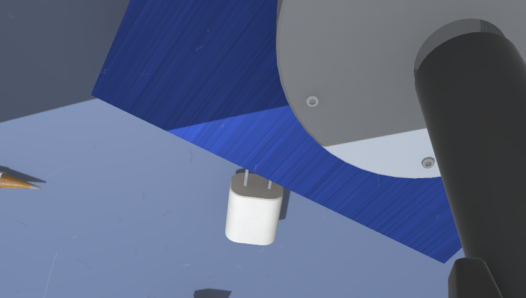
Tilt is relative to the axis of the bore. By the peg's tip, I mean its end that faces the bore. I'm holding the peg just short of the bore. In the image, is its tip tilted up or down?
Up
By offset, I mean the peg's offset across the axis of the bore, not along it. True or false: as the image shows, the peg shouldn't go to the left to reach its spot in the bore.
True
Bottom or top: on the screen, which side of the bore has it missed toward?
top
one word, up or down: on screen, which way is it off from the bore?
up
